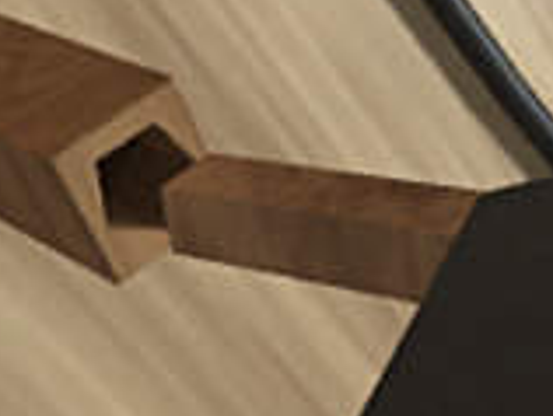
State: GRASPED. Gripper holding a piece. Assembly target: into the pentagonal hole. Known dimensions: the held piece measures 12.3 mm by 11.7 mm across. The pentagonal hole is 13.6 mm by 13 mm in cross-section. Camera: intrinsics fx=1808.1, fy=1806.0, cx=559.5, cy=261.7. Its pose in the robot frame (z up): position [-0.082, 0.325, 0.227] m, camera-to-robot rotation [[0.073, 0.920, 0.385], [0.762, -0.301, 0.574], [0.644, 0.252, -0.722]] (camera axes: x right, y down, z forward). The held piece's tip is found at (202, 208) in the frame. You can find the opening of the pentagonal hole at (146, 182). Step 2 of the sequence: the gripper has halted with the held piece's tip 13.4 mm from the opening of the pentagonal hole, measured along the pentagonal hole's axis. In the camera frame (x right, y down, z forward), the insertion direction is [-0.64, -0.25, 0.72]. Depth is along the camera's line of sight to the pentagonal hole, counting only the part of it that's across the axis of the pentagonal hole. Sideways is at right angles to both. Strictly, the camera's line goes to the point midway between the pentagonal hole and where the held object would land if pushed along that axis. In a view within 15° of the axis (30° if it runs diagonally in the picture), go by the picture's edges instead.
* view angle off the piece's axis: 37 degrees
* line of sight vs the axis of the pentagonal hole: 31 degrees
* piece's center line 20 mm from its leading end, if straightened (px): (298, 252)
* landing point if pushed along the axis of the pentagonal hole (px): (146, 182)

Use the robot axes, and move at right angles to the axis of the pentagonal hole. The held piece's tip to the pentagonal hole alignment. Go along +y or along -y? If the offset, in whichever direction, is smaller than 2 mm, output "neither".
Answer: neither

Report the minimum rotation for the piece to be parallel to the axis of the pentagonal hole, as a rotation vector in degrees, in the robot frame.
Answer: [8, 5, 0]

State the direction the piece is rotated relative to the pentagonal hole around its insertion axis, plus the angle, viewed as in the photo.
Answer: clockwise, 3°

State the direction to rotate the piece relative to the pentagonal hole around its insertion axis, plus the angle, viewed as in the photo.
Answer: counterclockwise, 3°

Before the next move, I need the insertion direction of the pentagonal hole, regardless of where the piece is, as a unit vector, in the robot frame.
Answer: [0.00, 0.00, -1.00]

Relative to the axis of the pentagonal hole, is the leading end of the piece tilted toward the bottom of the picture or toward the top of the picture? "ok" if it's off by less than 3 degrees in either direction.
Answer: down

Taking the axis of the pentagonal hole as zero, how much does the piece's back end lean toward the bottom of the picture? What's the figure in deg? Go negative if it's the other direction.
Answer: -9

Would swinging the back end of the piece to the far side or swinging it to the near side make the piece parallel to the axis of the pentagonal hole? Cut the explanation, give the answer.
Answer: near side

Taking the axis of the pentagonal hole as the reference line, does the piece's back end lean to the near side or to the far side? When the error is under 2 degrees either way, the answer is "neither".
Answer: far side

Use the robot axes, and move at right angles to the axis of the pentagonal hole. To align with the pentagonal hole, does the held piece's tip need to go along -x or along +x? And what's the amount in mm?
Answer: 0.0 mm
